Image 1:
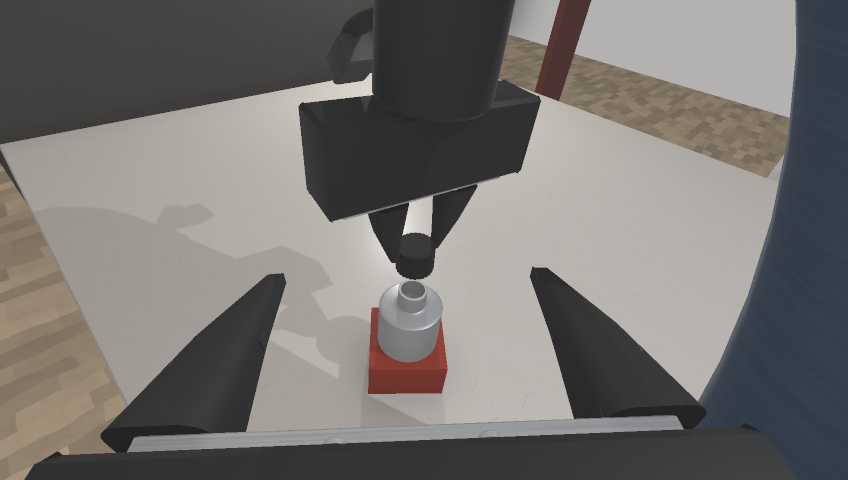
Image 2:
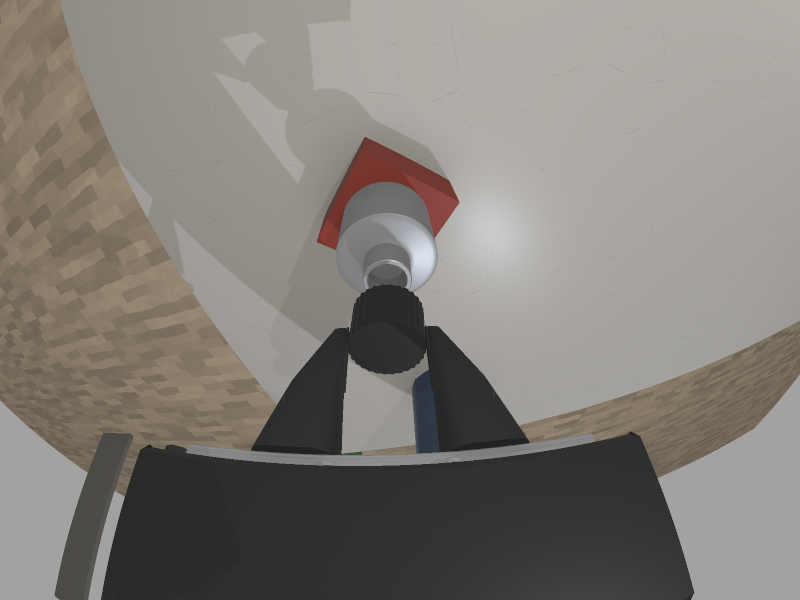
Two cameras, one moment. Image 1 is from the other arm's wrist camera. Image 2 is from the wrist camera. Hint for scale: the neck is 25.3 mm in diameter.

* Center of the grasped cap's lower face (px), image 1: (414, 265)
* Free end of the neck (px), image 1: (413, 289)
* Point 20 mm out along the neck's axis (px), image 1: (415, 272)
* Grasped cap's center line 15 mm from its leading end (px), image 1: (415, 252)
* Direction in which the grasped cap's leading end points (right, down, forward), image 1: [-0.06, 0.76, 0.65]
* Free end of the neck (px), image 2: (387, 280)
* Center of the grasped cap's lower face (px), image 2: (388, 312)
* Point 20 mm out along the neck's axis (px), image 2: (388, 306)
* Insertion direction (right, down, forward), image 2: [-0.04, -0.64, 0.77]
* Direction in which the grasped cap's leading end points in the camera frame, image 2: [0.00, -0.64, 0.77]
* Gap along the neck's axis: 26.2 mm
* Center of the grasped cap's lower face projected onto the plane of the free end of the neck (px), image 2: (387, 277)
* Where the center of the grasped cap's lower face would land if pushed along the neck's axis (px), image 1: (412, 287)
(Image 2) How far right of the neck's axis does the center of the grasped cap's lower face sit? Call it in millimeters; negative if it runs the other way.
0.1
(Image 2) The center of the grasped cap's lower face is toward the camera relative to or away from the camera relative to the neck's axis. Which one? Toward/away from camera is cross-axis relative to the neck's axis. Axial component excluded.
Toward
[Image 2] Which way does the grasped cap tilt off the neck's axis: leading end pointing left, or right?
Right
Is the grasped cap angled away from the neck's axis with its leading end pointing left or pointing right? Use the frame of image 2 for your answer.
Right
